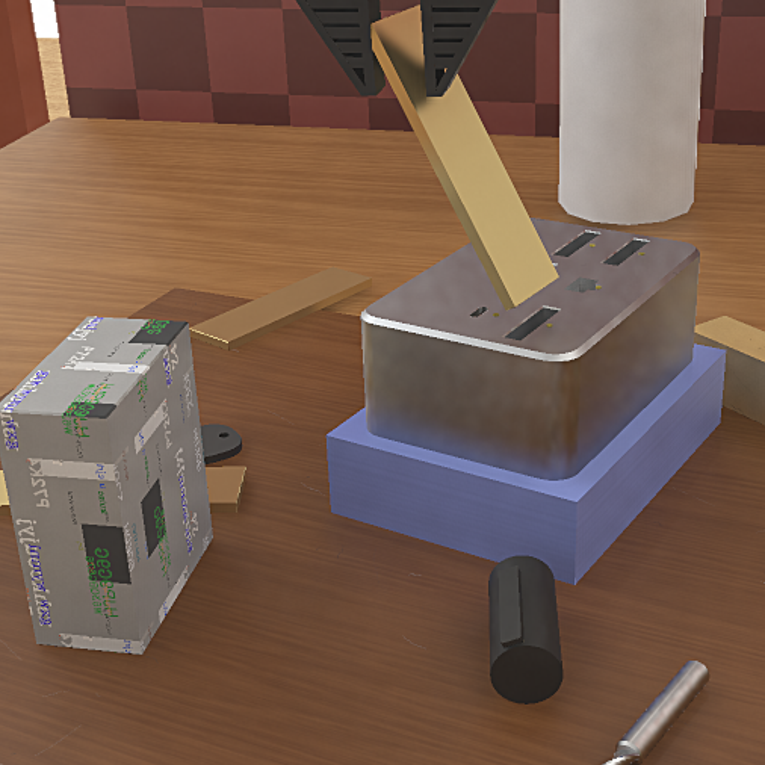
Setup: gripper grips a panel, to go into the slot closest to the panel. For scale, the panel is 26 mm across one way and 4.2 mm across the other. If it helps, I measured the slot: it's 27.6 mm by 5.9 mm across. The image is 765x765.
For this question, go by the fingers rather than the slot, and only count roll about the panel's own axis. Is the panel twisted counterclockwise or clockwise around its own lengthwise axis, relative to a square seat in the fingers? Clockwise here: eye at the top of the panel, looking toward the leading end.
Clockwise
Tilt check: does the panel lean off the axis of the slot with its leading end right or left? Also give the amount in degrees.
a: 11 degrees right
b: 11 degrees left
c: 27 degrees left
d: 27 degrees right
d
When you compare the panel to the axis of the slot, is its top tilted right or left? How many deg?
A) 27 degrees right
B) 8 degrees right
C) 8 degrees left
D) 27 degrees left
D
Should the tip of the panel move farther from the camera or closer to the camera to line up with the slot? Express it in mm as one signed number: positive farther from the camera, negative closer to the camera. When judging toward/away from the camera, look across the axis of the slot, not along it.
-0.9
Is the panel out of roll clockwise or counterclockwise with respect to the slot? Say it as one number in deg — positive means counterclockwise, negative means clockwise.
-5
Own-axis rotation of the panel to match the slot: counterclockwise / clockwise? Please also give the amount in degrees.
5 degrees counterclockwise
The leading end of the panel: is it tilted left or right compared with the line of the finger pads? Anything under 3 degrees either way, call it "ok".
Right
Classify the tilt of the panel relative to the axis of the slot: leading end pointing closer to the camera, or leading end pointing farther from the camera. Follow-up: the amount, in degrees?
15 degrees closer
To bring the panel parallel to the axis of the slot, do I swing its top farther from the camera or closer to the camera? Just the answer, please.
Closer
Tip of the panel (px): (533, 293)
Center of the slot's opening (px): (532, 322)
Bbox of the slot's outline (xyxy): [503, 306, 559, 339]
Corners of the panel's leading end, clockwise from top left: (505, 311), (549, 281), (559, 277), (515, 307)
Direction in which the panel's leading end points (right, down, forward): [0.47, 0.87, 0.16]
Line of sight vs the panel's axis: 84 degrees
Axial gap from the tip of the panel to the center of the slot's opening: 9.4 mm
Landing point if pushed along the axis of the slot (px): (532, 321)
